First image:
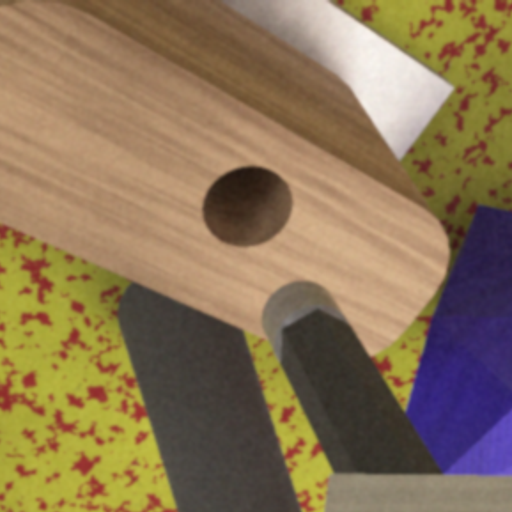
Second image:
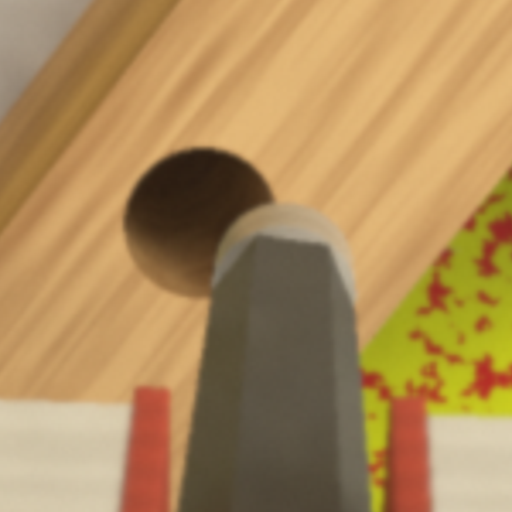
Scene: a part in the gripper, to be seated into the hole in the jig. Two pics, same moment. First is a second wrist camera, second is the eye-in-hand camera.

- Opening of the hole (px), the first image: (248, 207)
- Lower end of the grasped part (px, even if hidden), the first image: (297, 312)
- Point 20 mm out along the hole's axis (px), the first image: (279, 278)
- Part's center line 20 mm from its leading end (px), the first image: (335, 381)
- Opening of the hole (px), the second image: (201, 223)
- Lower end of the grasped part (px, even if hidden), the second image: (284, 267)
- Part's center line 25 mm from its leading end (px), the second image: (281, 359)
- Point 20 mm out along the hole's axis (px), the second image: (225, 281)
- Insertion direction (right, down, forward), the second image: [-0.11, -0.27, 0.96]
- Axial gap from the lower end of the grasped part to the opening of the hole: 23 mm
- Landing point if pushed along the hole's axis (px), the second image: (250, 203)
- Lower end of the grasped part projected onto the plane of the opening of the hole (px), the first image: (261, 230)
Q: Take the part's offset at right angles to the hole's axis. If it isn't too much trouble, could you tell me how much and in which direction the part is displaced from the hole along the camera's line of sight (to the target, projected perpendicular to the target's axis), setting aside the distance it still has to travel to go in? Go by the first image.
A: 5 mm away from the camera
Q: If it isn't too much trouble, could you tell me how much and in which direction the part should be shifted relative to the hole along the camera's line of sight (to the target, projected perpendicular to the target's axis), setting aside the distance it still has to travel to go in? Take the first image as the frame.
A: 5 mm toward the camera
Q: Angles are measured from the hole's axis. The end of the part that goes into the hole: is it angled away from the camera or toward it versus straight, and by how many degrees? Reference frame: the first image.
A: Away from the camera, 7.7°
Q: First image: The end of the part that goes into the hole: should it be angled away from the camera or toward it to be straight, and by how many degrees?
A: Toward the camera, 7.7°
